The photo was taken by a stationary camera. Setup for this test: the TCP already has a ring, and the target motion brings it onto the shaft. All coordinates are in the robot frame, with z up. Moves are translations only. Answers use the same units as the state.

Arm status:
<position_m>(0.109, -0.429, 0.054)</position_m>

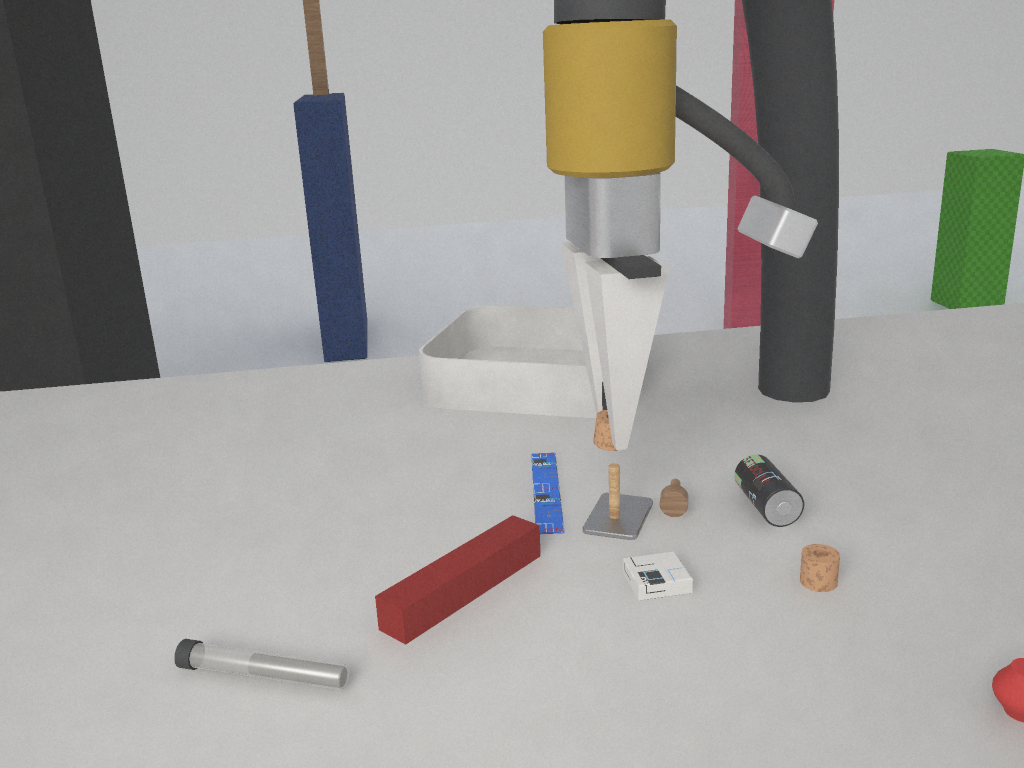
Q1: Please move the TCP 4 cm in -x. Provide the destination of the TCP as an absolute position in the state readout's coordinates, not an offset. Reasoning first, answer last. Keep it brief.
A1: Now at (0.109, -0.429, 0.054)
Move by (-0.040, 0.000, 0.000)
x: 0.109 - 0.040 = 0.069
y: -0.429 + 0.000 = -0.429
z: 0.054 + 0.000 = 0.054
=> (0.069, -0.429, 0.054)
